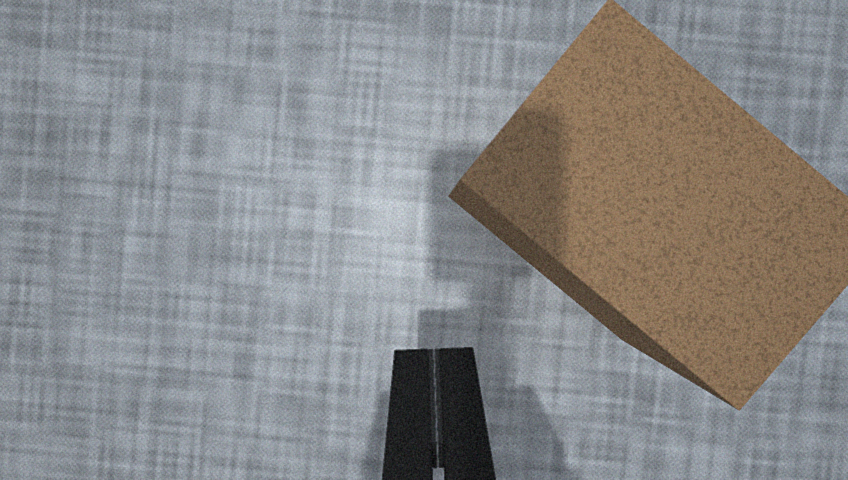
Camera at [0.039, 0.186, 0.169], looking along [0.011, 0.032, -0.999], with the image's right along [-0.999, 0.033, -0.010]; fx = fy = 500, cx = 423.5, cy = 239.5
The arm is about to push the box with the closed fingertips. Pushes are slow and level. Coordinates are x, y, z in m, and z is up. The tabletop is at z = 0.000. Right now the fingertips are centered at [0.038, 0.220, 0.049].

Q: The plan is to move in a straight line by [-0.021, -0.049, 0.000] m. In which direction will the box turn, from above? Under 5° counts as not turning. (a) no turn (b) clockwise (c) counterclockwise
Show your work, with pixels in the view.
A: The push goes from [434, 365] to [516, 156].
In the view, it goes mostly up.
The center of mass is at [617, 210]. Projected to the push's height, it's at [645, 208].
The push's line passes left of the center of mass.
Pushing up, left of the center of mass, turns it clockwise.
Answer: b
